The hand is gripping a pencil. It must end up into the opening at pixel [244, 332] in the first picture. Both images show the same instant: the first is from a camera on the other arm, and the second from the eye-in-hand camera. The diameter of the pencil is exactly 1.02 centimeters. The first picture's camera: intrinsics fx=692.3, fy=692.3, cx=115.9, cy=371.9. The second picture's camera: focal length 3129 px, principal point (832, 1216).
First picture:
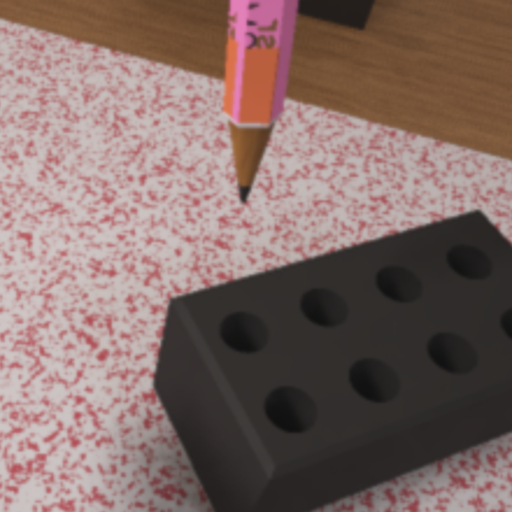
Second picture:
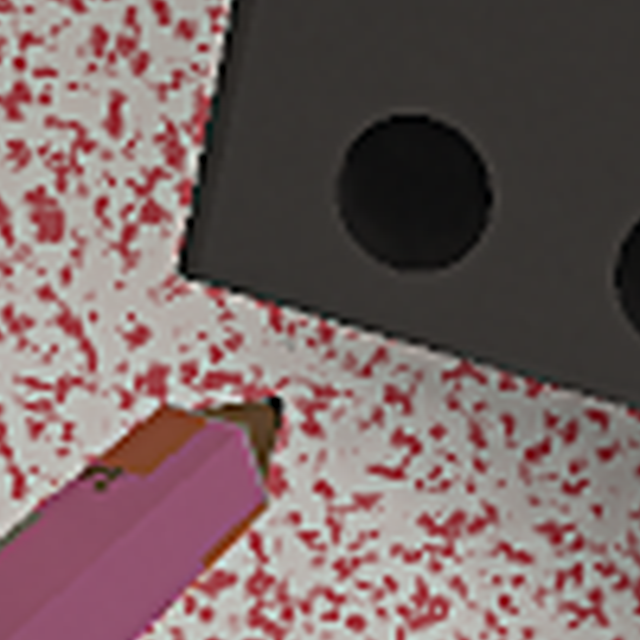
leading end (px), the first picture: (243, 202)
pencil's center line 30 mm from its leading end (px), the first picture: (259, 42)
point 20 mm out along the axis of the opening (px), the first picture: (264, 277)
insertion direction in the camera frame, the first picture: [-0.06, 0.53, 0.84]
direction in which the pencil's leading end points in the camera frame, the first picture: [0.05, 0.66, 0.75]
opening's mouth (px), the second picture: (414, 194)
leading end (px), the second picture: (277, 404)
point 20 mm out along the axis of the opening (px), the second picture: (398, 258)
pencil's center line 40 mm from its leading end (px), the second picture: (70, 592)
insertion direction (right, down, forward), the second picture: [-0.06, -0.51, 0.86]
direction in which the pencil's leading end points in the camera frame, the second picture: [0.14, -0.49, 0.86]
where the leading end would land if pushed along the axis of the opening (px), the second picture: (324, 261)
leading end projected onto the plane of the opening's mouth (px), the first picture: (208, 322)

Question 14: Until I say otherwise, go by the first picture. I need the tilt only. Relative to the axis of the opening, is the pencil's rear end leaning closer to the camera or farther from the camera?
farther

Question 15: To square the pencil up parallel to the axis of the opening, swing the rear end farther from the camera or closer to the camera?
closer

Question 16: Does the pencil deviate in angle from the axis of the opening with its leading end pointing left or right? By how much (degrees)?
right, 9°

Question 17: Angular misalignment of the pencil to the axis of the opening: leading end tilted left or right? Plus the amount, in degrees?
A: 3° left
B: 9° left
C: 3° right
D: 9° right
D

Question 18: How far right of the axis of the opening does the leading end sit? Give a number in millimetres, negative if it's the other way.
-8.8

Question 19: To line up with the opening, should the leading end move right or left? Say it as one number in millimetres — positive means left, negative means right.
-8.8

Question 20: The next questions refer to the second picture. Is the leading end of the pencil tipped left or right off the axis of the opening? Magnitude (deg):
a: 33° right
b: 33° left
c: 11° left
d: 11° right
d

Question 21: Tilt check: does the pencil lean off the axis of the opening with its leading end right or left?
right
